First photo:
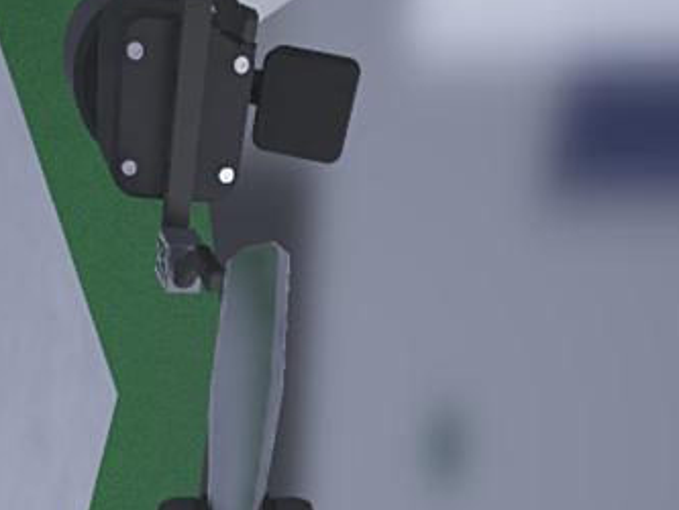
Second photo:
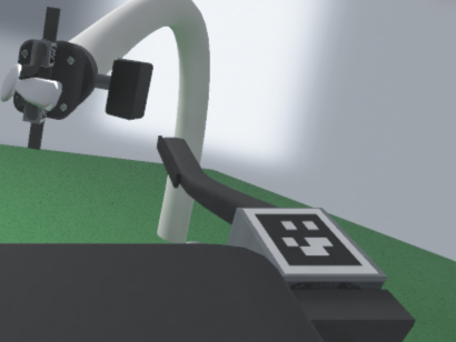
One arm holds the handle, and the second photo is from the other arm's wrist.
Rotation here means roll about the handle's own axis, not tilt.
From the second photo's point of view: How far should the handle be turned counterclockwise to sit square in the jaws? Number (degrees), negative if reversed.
+17

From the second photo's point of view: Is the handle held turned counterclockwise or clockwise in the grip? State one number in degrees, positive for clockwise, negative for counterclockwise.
+17

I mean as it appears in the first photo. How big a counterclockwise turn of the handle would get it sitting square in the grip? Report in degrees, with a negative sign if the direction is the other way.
-17
